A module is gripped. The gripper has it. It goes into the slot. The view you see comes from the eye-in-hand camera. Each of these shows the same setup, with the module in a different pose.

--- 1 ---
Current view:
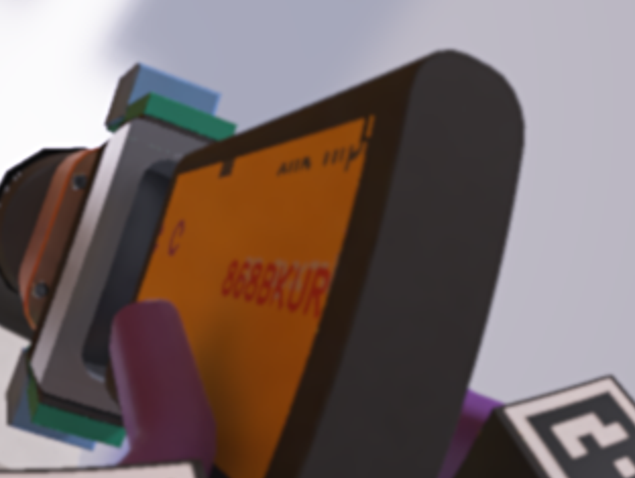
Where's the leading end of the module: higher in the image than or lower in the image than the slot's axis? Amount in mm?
0 mm
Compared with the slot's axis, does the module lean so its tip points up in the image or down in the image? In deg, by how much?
0 degrees
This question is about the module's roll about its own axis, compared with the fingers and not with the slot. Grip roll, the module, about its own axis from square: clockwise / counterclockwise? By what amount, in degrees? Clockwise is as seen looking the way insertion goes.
20 degrees clockwise
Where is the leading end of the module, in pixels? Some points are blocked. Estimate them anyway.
[177, 281]
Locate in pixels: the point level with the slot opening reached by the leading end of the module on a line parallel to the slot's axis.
[145, 273]
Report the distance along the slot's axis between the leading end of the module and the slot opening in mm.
Unclear from nearly end-on: about 19 to 34 mm. A look from the side would settle it.

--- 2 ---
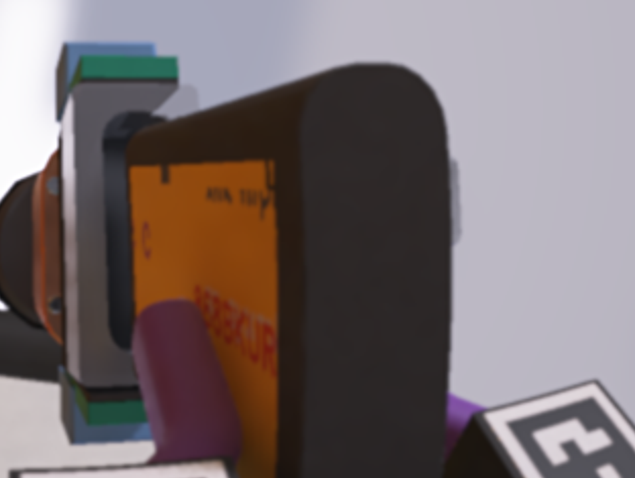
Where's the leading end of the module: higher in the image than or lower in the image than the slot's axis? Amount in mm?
7 mm lower
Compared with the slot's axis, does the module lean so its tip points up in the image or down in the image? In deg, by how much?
11 degrees up
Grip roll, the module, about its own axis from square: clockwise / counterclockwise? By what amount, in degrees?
2 degrees counterclockwise
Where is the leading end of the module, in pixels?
[168, 262]
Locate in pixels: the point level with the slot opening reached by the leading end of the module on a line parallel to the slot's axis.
[150, 267]
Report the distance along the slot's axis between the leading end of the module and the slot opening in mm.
Unclear from nearly end-on: about 11 to 25 mm. A look from the side would settle it.

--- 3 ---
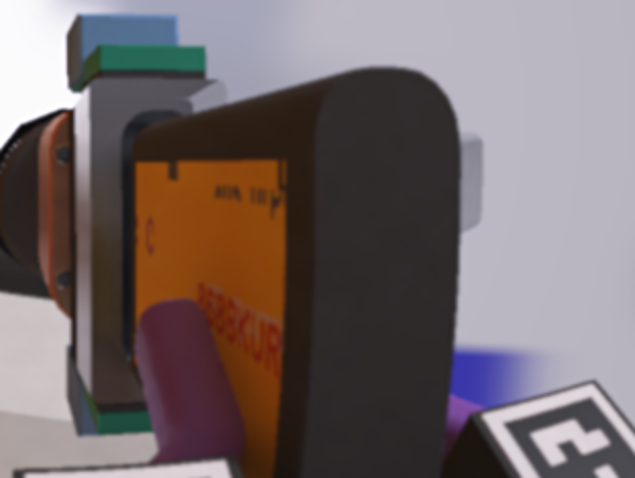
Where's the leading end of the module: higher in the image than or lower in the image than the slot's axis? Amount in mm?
3 mm lower
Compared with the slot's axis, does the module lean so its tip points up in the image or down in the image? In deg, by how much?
3 degrees up
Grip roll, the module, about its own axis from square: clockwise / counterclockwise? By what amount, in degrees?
0 degrees
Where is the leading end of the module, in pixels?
[170, 259]
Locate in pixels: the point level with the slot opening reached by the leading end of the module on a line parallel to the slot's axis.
[161, 256]
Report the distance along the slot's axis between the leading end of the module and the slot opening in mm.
Unclear from nearly end-on: about 3 to 16 mm. A look from the side would settle it.

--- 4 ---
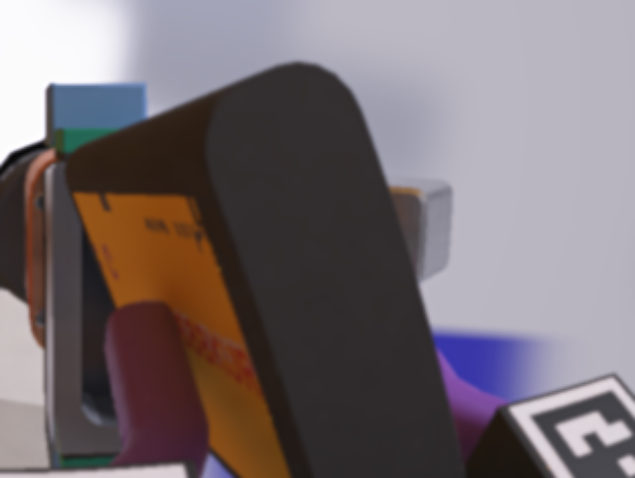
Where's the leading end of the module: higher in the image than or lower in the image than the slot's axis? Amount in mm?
11 mm higher
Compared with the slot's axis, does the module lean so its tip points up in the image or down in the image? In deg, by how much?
0 degrees
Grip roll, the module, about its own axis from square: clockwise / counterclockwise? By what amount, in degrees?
21 degrees counterclockwise
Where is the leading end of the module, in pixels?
[141, 268]
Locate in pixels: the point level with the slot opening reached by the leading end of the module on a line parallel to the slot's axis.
[124, 258]
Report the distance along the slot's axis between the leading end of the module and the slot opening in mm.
Unclear from nearly end-on: about 14 to 29 mm. A look from the side would settle it.

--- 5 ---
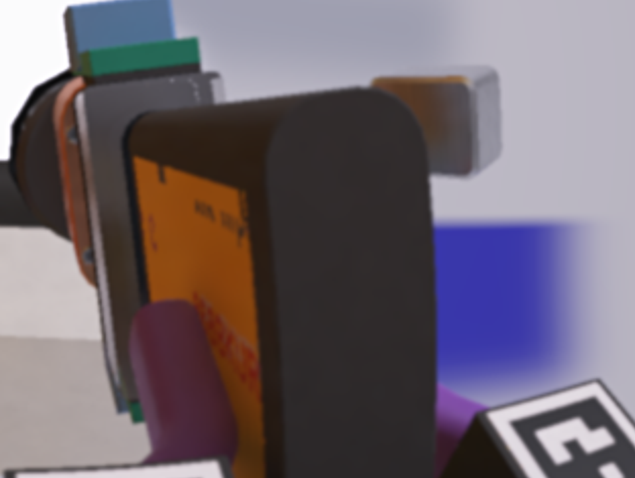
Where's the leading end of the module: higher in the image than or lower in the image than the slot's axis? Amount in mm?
0 mm
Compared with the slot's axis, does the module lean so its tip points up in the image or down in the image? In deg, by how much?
0 degrees
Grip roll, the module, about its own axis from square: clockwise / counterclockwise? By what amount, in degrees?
7 degrees counterclockwise
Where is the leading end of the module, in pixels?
[181, 245]
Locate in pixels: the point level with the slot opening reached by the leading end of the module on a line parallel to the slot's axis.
[172, 238]
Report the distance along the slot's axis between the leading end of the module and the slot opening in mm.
Unclear from nearly end-on: about 4 to 18 mm. A look from the side would settle it.

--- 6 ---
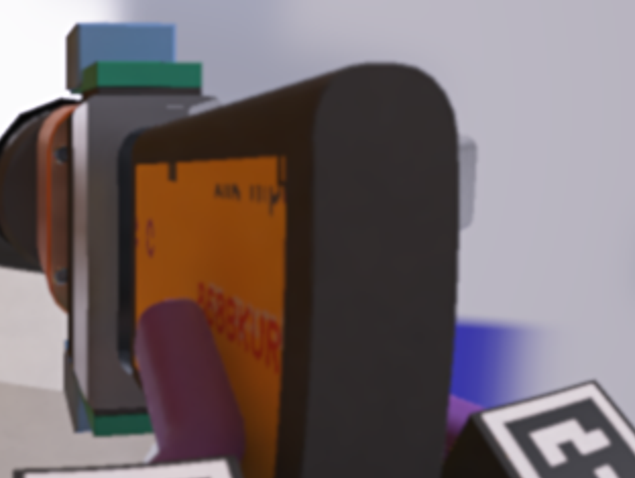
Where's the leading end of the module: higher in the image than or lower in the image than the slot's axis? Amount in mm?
0 mm
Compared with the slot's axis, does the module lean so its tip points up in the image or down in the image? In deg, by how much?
0 degrees
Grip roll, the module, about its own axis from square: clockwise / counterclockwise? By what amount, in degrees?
0 degrees
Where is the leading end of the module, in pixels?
[170, 262]
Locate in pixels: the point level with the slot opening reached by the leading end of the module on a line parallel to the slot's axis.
[156, 255]
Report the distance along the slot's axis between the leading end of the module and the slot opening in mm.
Unclear from nearly end-on: about 7 to 21 mm. A look from the side would settle it.
